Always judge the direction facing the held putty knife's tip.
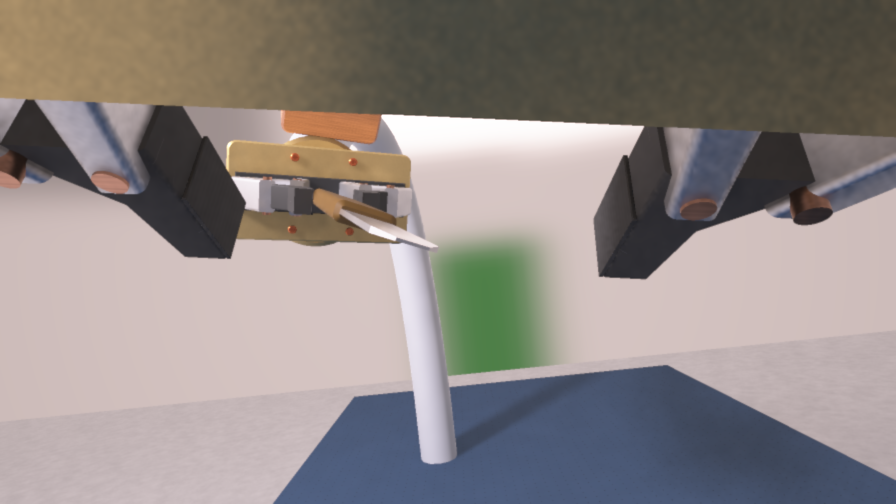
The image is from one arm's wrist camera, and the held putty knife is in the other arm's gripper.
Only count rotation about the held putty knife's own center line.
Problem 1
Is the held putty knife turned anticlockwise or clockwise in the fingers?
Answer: Clockwise

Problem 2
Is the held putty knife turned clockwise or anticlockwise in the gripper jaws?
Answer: Clockwise
